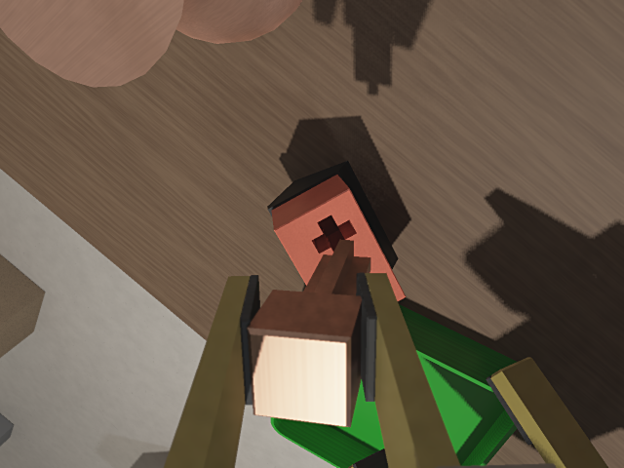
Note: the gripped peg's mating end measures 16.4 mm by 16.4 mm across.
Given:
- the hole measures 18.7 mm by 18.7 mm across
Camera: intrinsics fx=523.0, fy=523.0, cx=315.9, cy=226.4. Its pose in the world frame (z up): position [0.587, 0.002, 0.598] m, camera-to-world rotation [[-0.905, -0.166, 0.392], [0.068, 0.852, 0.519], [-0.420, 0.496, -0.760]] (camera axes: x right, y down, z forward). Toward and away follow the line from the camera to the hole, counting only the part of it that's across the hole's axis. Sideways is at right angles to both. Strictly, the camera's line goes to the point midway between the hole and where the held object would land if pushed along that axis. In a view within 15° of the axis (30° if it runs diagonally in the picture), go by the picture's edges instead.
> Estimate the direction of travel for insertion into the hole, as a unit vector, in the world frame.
[0.52, 0.26, -0.81]
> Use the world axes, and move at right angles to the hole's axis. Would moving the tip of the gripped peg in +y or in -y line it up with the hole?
+y
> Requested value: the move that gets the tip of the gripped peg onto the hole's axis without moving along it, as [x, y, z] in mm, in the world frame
[-2.1, 5.0, 0.3]
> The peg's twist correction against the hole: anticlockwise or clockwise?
The twist correction is anticlockwise.
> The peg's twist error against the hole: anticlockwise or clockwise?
The twist error is clockwise.
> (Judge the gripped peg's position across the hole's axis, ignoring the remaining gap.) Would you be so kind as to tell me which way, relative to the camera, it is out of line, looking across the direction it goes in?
Toward the camera
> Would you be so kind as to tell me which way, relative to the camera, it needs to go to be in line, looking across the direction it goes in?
Away from the camera
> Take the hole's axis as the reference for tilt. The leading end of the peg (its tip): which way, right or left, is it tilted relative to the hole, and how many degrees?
Right, 18°
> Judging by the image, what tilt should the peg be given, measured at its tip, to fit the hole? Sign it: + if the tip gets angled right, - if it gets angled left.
-18°
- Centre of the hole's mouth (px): (334, 236)
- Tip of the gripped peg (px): (347, 261)
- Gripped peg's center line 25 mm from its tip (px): (334, 292)
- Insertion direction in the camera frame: [-0.11, -0.27, 0.96]
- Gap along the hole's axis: 45.8 mm
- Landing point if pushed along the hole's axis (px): (329, 225)
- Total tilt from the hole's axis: 19 degrees
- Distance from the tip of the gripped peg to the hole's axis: 5.4 mm
